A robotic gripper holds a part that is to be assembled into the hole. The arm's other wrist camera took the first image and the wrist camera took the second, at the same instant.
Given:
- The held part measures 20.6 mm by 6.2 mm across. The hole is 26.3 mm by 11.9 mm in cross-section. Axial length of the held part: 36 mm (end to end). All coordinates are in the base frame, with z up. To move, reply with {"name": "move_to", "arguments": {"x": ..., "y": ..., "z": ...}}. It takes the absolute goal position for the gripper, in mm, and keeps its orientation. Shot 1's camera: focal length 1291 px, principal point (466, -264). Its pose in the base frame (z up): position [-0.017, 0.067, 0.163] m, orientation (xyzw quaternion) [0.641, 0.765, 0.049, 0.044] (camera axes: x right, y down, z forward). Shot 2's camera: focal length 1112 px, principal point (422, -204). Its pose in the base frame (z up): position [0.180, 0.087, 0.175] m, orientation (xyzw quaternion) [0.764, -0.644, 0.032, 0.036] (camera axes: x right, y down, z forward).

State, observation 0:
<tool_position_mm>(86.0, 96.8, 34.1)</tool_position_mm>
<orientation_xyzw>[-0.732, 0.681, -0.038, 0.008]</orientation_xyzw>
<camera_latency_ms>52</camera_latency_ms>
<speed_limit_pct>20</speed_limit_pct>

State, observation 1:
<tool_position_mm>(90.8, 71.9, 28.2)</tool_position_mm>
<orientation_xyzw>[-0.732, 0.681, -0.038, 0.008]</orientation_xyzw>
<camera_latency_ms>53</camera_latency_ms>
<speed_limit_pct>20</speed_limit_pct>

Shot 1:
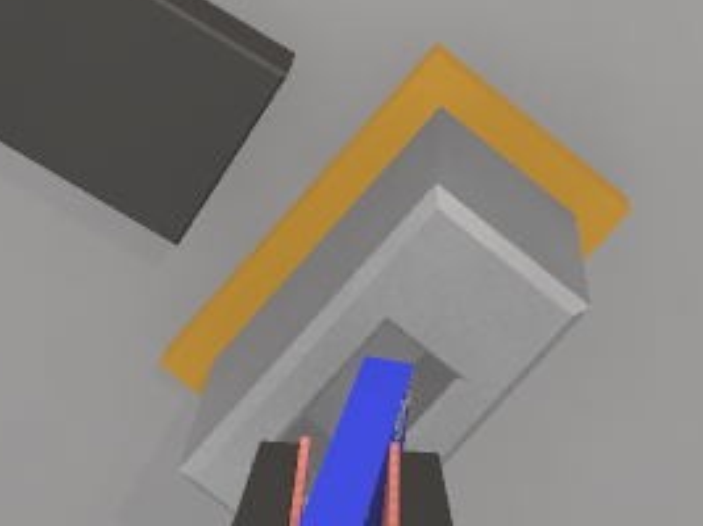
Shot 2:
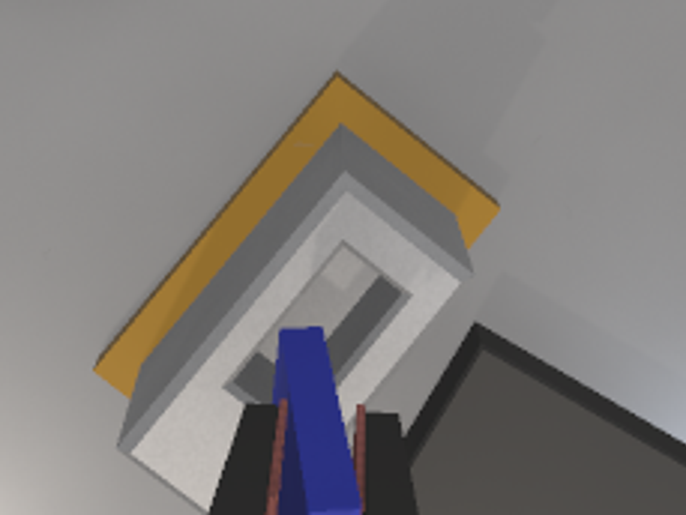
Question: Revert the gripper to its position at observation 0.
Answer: {"name": "move_to", "arguments": {"x": 86.0, "y": 96.8, "z": 34.1}}
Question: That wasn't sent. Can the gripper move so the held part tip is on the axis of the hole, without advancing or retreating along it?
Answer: {"name": "move_to", "arguments": {"x": 95.1, "y": 69.1, "z": 28.2}}
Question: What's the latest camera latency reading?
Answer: 53 ms
